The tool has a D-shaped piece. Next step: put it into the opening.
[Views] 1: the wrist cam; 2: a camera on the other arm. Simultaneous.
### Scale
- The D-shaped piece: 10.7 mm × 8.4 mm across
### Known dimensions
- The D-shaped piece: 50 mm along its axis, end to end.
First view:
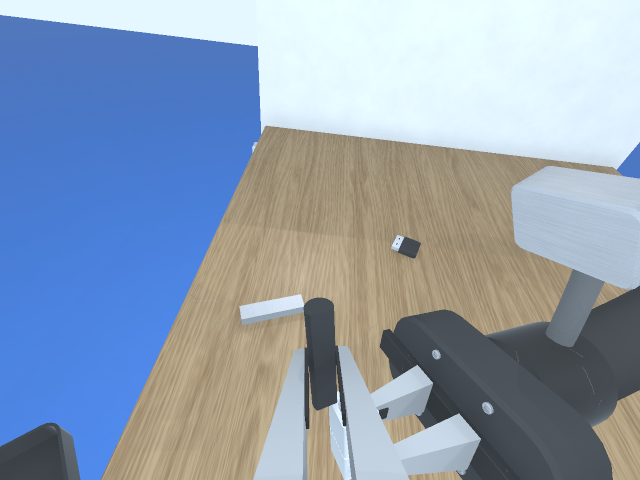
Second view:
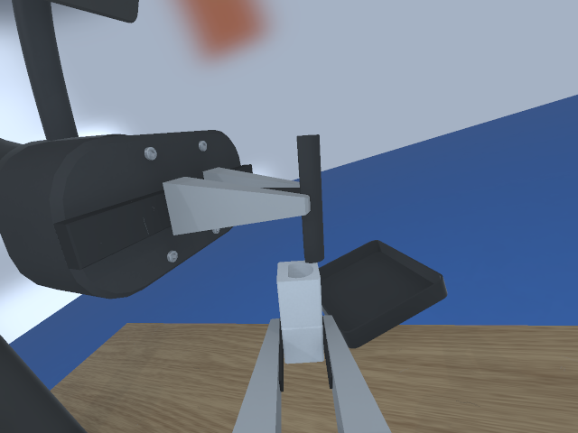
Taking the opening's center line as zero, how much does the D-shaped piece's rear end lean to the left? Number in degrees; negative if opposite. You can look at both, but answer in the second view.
0

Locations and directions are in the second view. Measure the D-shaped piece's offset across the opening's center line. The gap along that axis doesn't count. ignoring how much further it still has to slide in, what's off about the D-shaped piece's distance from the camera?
it's too far

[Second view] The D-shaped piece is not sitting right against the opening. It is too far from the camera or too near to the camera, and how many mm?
Too far from the camera, by 10 mm.

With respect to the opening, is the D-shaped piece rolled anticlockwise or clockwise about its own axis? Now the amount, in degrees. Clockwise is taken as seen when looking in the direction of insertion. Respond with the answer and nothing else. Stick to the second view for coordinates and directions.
0°

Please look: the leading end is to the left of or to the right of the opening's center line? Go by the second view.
Right

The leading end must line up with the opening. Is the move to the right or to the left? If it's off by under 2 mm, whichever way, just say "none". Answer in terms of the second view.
Left
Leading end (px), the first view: [324, 400]
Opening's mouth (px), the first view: [352, 404]
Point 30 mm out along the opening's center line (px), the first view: [352, 351]
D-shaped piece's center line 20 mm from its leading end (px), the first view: [322, 367]
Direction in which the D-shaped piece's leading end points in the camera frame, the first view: [0.05, 0.89, 0.46]
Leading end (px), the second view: [311, 257]
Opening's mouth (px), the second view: [297, 270]
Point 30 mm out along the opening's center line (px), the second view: [292, 195]
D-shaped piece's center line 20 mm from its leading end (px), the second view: [309, 212]
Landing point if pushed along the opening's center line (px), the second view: [311, 257]
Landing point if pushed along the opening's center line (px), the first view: [324, 400]
